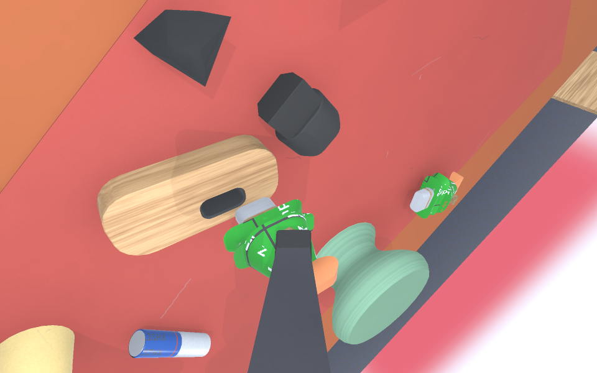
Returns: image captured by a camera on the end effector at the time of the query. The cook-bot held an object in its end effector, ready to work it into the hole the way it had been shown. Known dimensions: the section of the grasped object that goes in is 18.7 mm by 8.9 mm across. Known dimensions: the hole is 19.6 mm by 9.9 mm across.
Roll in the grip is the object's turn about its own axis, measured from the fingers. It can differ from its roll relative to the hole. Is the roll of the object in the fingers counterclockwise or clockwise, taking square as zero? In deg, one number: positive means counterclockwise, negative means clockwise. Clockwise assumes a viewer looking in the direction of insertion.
0
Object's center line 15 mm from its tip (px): (267, 228)
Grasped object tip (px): (252, 208)

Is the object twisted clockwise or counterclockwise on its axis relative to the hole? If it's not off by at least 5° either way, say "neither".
neither
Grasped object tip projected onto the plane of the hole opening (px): (251, 206)
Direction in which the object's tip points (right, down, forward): [-0.54, -0.56, 0.63]

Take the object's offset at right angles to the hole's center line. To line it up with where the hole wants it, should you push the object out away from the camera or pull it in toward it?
Pull in

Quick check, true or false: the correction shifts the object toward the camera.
True

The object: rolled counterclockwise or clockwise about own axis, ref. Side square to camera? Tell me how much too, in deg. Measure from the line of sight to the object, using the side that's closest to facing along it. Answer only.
18° clockwise
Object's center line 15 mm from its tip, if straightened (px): (267, 228)

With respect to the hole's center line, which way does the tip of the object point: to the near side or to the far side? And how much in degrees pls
0°
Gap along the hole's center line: 1.7 mm
